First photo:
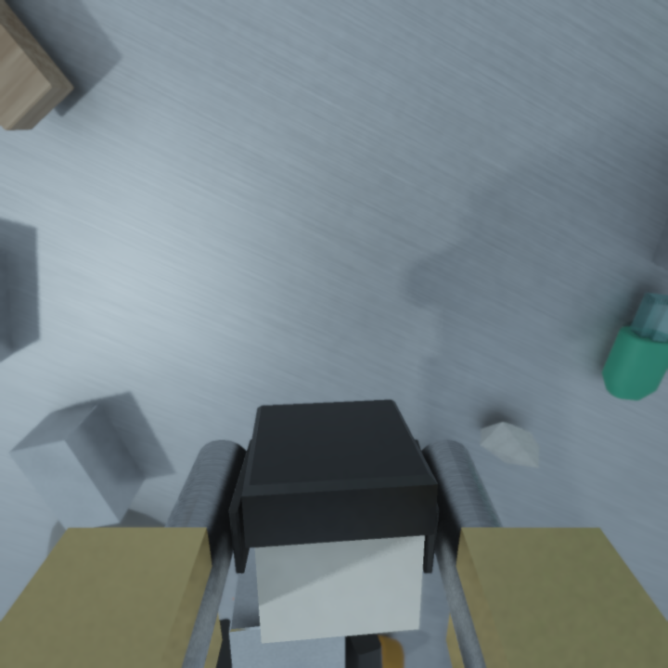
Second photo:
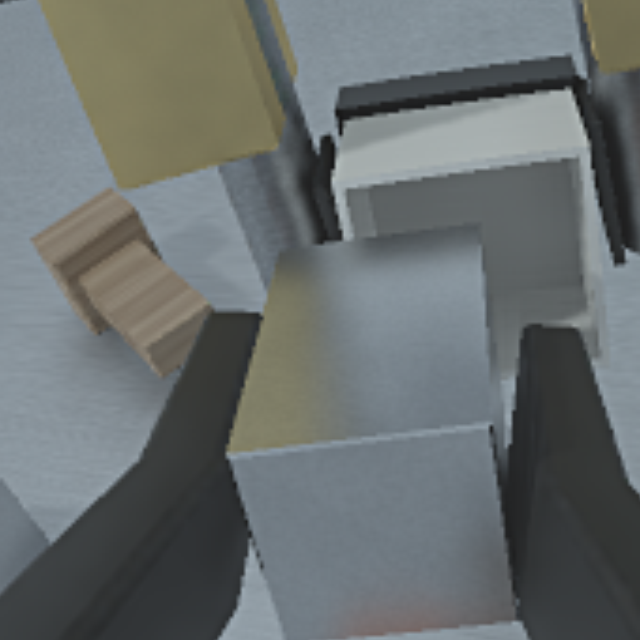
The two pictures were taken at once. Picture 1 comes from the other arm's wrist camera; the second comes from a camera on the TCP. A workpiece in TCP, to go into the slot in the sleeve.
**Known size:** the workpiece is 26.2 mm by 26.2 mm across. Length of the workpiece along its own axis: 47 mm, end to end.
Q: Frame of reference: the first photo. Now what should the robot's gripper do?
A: Move the workpiece 11.8 mm right and 3.0 mm towards the camera. Then slide it straight in.
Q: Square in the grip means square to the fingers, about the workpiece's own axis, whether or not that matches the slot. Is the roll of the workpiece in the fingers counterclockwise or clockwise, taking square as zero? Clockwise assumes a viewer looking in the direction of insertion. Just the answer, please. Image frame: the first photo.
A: counterclockwise
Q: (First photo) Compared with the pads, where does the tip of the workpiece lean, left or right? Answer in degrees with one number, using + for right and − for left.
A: 0
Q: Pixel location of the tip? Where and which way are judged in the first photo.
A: [287, 578]
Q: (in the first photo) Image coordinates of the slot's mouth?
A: [334, 573]
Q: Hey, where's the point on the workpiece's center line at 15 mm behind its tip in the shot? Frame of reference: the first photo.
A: [289, 624]
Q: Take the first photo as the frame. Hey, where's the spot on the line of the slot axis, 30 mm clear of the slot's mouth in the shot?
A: [335, 663]
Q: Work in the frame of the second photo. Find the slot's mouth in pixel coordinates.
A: [477, 276]
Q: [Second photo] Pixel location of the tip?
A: [395, 322]
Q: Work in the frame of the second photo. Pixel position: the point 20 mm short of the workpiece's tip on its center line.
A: [389, 402]
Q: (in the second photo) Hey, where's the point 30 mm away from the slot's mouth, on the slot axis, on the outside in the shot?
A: [484, 396]
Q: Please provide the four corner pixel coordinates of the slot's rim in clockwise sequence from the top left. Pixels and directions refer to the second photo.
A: [343, 189], [579, 156], [600, 359], [385, 387]
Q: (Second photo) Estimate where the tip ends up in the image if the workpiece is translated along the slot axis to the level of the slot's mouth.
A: [395, 308]
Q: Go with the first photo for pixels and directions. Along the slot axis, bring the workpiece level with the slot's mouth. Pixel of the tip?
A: [286, 566]
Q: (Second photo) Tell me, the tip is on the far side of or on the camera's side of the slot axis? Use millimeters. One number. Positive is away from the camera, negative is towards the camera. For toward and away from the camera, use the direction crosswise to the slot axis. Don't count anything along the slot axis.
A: 5.0
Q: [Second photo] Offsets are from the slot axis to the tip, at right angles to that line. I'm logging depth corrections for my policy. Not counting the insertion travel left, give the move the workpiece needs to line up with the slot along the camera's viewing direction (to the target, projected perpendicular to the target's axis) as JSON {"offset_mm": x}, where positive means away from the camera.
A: {"offset_mm": -5.0}
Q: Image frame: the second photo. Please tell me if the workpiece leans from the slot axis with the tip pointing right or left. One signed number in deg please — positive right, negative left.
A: 0
